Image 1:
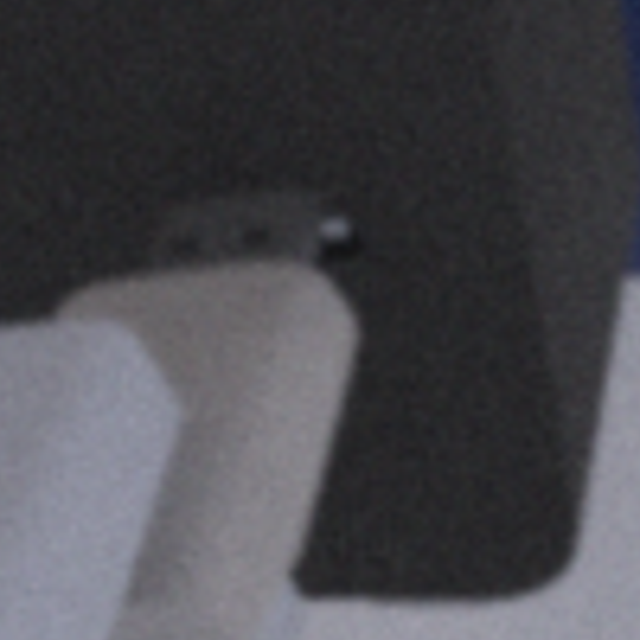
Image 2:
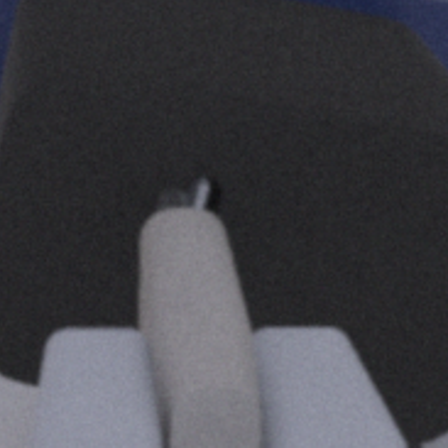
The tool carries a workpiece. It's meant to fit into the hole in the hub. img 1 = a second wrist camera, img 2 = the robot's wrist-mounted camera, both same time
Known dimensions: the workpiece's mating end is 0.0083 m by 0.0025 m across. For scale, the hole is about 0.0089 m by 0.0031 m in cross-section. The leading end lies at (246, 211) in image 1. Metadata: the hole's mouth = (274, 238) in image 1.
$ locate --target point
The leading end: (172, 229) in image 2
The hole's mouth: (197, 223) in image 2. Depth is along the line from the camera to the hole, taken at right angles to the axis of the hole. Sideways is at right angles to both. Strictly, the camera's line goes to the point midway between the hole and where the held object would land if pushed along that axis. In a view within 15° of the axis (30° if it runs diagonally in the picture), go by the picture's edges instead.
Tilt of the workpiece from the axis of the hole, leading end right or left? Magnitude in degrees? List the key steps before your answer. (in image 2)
Leading end at (172, 229)
20 mm back along its center line: (202, 398)
If it were straight, that would be at (202, 398)
The difference has a component of 0.0 px left
At about 14.53 px/mm, that's 0.0 / 14.53 = 0.0 mm
Its tail end leans asin(0.0 / 20) = 0° that way
Answer: 0°
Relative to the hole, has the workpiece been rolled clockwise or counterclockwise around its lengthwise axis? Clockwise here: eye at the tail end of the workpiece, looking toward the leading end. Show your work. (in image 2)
Across its leading end, its midline runs from (157, 229) to (186, 229)
Matched to the hole, that would run from (158, 227) to (185, 232)
So it's rolled about 12° counterclockwise
Answer: Counterclockwise
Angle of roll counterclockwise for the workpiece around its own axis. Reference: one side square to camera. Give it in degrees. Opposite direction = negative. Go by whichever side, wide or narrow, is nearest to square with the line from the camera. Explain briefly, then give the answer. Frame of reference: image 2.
Across its leading end, its midline runs from (157, 229) to (186, 229)
Square to the camera, that would run from (157, 232) to (186, 227)
So it's rolled about 10° clockwise
Answer: -10
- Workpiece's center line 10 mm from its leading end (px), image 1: (195, 366)
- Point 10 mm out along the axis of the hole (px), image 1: (226, 394)
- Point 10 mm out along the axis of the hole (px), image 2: (213, 296)
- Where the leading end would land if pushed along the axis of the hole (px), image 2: (171, 228)
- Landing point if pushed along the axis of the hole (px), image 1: (246, 208)
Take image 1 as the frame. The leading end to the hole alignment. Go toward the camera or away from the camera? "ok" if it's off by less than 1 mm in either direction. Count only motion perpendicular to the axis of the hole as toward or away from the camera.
Away
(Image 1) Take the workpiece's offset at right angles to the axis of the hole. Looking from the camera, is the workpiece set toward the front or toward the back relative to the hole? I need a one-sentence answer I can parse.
It is set toward the front.
